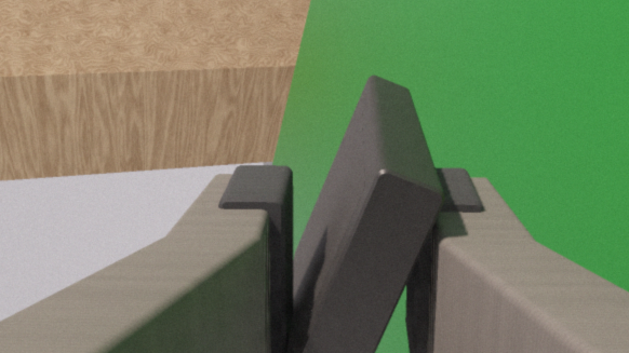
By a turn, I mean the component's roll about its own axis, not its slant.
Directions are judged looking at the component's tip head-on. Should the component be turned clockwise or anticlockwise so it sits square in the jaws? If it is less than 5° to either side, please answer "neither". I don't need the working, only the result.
clockwise
